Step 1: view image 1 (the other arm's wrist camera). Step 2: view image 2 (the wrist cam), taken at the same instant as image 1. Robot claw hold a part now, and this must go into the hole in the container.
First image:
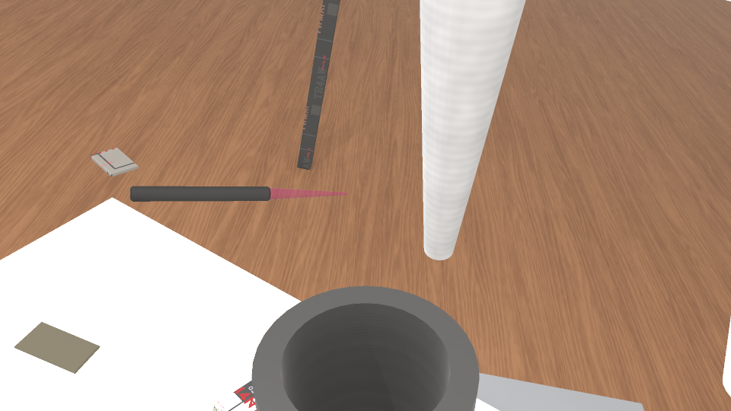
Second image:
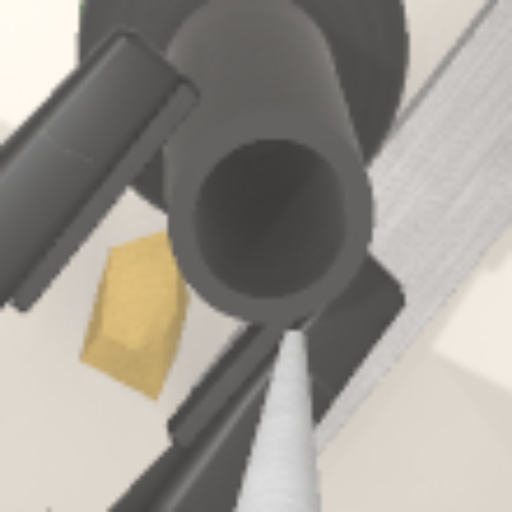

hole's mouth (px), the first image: (365, 362)
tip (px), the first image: (438, 249)
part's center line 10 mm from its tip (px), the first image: (456, 114)
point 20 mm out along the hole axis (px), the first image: (365, 136)
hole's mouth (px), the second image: (270, 220)
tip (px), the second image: (293, 340)
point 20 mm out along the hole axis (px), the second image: (285, 300)
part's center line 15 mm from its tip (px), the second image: (285, 433)
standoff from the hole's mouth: 13.9 mm
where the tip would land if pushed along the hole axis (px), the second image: (283, 283)
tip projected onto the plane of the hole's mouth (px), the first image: (425, 395)

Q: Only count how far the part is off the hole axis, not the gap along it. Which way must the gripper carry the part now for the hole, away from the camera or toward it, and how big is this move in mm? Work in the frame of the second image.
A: Toward the camera, 5.4 mm.

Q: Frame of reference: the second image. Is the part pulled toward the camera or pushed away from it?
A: pushed

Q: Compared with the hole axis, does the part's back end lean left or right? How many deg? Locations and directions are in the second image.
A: left, 7°

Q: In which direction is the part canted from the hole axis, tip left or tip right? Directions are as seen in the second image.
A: right

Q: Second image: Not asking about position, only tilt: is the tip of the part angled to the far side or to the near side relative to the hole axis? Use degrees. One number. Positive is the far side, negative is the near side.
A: -6

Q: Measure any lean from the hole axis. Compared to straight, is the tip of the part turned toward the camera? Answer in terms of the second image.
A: Yes

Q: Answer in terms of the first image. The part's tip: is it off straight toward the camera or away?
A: Away, by 9°.
